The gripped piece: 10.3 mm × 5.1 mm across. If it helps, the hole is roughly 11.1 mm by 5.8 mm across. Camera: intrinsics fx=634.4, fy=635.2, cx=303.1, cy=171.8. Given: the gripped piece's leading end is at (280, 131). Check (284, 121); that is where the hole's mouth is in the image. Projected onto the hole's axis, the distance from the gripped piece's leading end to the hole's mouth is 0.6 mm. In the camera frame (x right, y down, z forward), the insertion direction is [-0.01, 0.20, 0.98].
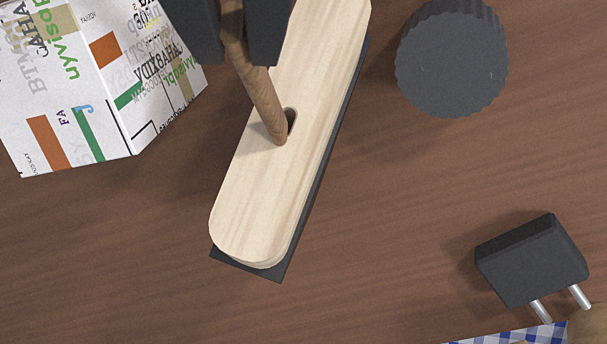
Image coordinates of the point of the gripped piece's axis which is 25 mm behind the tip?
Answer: (268, 105)

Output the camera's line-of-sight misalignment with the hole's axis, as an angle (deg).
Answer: 16

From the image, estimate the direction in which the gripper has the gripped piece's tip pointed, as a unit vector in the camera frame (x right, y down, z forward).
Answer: [0.10, 0.25, 0.96]

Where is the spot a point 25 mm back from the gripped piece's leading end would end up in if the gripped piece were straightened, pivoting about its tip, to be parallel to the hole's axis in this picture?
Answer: (278, 109)

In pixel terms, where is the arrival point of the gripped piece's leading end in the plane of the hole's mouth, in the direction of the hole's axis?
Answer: (280, 132)

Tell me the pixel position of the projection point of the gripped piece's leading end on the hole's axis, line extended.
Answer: (284, 121)

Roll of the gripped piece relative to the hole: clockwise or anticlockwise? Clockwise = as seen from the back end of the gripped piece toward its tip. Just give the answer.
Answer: Anticlockwise

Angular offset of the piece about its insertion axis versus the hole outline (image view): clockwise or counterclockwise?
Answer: counterclockwise

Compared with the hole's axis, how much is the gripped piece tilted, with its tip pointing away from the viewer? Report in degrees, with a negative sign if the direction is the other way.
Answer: -3

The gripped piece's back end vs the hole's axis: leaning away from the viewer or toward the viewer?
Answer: Away

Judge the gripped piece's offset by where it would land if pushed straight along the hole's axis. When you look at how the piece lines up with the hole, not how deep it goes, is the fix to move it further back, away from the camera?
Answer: Yes

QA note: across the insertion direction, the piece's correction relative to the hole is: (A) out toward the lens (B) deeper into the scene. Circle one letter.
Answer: B

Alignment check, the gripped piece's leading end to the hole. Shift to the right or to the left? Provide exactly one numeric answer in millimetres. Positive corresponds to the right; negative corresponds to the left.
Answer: 1.8

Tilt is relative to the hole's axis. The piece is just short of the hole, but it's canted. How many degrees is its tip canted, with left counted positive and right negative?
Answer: -6°

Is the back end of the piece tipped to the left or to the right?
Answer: left
